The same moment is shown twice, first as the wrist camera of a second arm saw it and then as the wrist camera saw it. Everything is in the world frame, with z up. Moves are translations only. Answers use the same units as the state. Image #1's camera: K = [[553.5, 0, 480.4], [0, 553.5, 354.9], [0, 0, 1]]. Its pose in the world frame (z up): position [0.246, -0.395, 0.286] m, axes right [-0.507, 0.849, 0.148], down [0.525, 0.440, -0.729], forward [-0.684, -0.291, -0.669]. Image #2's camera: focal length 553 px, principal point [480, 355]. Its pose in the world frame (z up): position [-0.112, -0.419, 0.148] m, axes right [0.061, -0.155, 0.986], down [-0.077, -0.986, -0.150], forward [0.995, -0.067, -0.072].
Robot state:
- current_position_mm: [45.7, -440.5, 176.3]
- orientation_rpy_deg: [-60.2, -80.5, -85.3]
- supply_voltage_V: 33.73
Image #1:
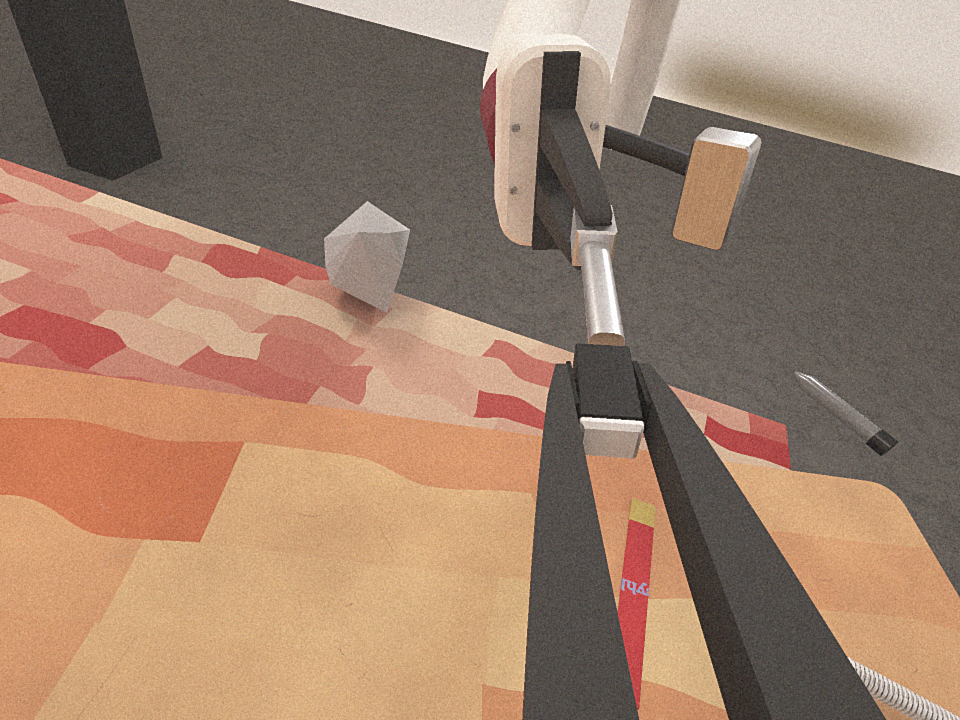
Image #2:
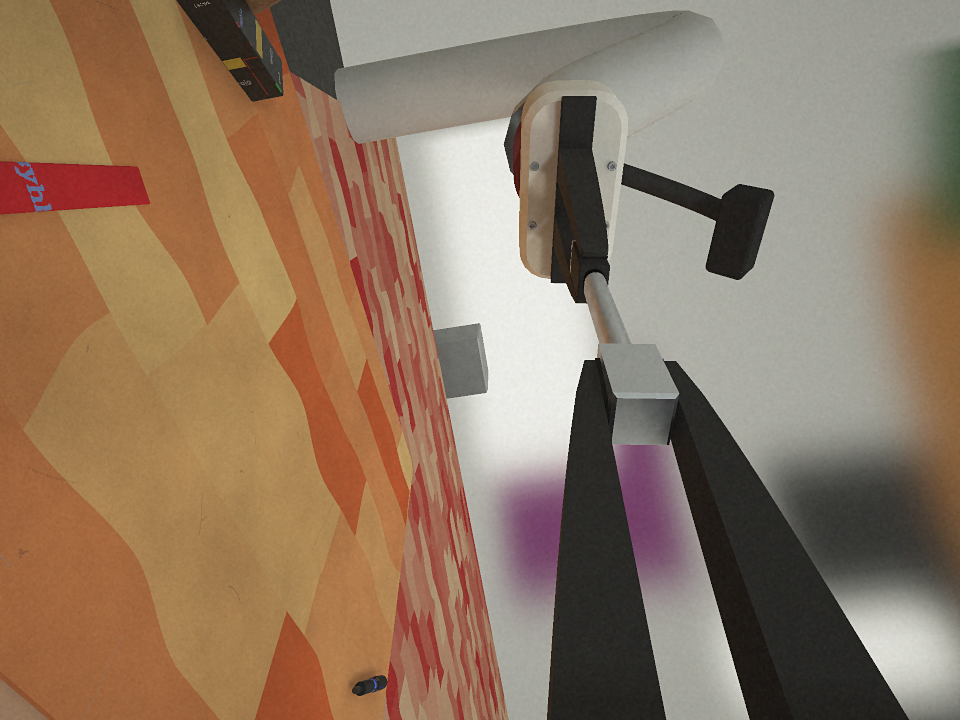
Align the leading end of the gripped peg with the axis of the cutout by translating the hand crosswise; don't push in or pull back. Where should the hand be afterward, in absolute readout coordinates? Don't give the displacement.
[47.0, -443.3, 177.0]
